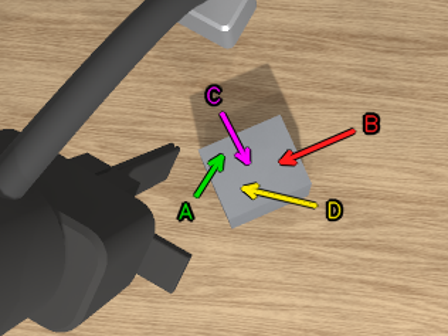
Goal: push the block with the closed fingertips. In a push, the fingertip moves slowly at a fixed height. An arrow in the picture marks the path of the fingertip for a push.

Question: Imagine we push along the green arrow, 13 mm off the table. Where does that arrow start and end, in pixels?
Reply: From (196, 195) to (221, 156)

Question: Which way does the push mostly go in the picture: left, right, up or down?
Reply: up

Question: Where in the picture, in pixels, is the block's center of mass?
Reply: (255, 173)

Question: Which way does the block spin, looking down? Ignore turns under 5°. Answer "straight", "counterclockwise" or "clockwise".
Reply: clockwise
